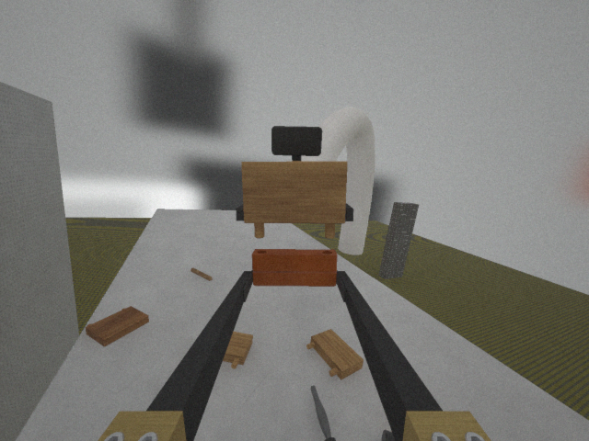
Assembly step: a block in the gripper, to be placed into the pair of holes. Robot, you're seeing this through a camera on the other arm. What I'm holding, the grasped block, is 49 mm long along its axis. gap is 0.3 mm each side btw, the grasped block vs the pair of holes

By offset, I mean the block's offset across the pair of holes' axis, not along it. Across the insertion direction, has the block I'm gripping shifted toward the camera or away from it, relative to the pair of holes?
It has shifted toward the camera.
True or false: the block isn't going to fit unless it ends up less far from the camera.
False
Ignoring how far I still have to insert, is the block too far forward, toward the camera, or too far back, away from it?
It's too far forward.
